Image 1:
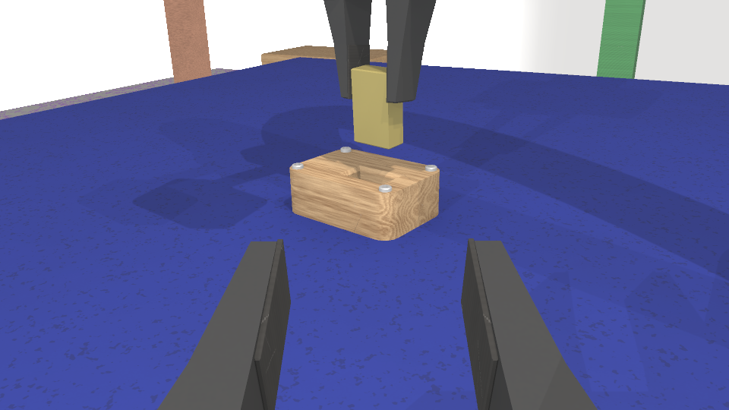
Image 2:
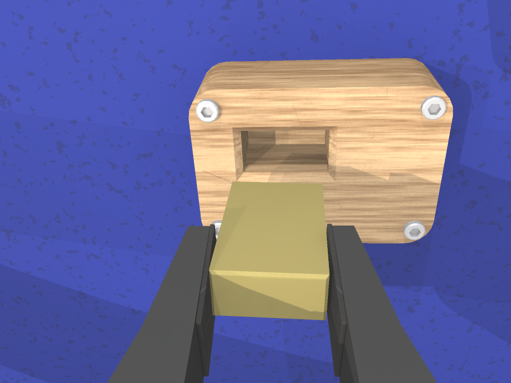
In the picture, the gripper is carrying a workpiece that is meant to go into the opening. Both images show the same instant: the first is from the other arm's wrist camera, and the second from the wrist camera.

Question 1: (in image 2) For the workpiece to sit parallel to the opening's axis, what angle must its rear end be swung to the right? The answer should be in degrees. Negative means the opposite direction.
+1
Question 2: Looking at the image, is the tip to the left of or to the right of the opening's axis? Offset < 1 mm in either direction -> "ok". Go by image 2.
Left
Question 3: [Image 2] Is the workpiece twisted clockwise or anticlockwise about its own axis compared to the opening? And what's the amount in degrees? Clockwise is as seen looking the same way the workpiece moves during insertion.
Clockwise, 1°
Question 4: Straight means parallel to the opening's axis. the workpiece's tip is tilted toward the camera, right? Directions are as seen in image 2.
no
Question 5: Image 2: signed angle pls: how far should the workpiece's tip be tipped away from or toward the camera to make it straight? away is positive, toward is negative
-3°
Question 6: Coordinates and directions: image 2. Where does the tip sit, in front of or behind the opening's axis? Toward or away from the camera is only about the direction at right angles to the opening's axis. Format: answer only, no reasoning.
Behind
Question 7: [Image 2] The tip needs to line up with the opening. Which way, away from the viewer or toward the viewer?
Toward
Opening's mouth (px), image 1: [370, 174]
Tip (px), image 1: [378, 142]
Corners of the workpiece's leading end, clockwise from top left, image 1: [356, 141], [369, 136], [401, 144], [388, 149]
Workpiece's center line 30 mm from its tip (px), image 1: [376, 83]
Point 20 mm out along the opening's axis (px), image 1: [369, 136]
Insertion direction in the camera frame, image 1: [0.02, 0.93, 0.36]
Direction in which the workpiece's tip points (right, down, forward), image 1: [0.04, 0.91, 0.41]
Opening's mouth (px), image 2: [285, 155]
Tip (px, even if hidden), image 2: [277, 200]
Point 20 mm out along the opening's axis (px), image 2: [283, 193]
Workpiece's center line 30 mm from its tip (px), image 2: [270, 274]
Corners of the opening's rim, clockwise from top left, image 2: [240, 134], [330, 133], [328, 175], [242, 175]
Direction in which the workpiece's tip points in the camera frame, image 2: [0.07, -0.49, 0.87]
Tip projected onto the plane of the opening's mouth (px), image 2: [278, 170]
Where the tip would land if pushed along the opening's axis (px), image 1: [378, 172]
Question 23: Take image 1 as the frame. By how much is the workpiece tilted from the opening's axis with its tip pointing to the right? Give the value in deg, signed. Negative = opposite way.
+1
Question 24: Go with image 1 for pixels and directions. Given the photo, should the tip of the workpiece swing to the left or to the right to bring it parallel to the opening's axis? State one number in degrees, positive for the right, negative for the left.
-1
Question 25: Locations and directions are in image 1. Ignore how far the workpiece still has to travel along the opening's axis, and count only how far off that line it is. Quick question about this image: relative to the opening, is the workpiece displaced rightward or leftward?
It's displaced rightward.
